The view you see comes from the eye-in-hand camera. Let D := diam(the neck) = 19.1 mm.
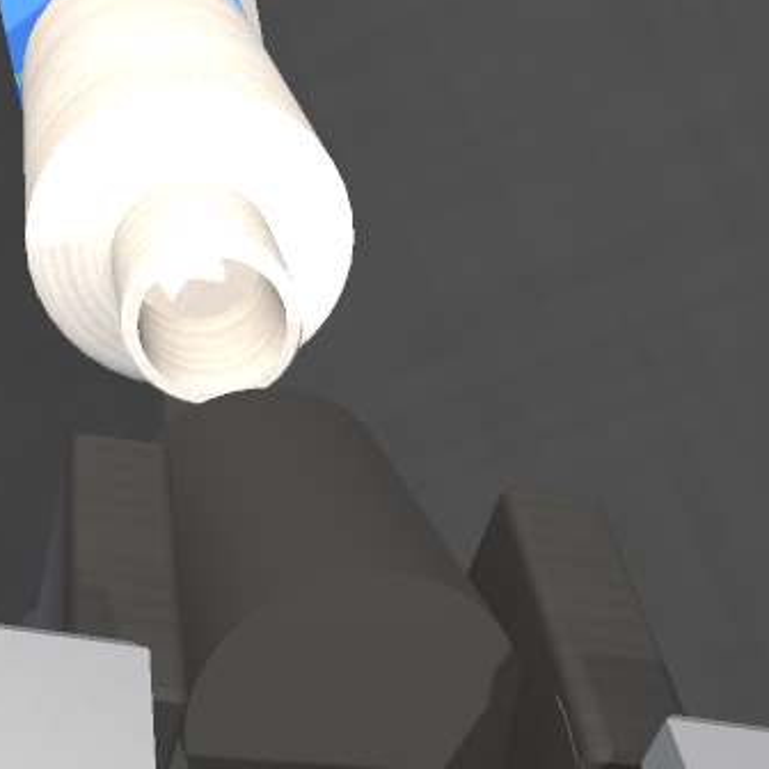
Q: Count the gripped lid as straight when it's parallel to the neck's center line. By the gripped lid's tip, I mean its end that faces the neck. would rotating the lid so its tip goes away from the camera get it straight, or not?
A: yes
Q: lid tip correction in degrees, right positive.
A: 7
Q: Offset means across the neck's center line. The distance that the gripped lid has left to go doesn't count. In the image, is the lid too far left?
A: Yes
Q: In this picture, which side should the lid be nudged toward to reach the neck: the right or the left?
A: It should be nudged toward the right.
